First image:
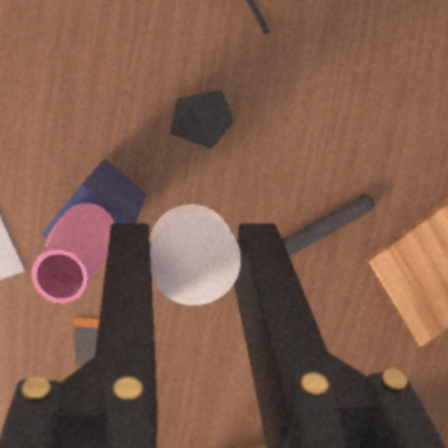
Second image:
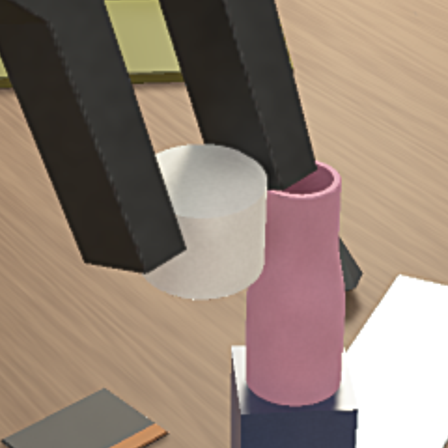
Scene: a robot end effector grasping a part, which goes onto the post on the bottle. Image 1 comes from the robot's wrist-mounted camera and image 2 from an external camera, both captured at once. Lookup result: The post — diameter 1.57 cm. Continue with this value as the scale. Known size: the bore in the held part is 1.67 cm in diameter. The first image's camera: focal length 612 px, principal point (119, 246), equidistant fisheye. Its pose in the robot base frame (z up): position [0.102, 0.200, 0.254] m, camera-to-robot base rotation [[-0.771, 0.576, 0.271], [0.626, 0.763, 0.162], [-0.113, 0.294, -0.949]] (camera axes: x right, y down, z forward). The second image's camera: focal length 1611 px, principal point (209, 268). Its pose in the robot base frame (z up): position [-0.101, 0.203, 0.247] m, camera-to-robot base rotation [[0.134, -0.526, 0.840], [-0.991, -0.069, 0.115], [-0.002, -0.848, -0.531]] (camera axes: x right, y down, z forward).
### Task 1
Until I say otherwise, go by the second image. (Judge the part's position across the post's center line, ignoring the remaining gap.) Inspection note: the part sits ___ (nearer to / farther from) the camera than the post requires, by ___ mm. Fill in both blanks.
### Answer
Nearer to, 32.1 mm

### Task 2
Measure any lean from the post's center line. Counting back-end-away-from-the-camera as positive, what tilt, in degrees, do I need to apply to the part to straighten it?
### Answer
5.4 degrees

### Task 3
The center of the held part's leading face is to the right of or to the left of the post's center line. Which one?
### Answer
left

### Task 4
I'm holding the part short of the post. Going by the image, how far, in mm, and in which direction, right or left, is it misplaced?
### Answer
17.4 mm, left

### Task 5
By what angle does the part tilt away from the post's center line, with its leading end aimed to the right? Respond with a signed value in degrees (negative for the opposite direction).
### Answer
-0.9
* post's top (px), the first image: (59, 276)
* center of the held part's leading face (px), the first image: (190, 245)
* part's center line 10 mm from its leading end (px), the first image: (193, 254)
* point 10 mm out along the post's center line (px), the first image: (51, 289)
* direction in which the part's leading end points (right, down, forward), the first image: [0.06, -0.22, 0.97]
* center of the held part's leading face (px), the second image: (200, 261)
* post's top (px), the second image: (299, 177)
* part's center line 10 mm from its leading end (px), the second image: (201, 213)
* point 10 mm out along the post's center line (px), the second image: (301, 129)
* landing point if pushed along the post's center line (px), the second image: (200, 267)
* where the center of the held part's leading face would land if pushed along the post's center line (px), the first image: (190, 244)

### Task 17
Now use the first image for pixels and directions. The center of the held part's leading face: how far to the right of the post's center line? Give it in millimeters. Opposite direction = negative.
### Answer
30.2

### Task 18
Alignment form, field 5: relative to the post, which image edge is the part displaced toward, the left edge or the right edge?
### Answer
Right edge

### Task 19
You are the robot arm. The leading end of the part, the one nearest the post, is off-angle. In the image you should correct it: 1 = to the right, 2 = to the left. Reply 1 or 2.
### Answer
1

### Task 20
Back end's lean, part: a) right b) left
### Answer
a
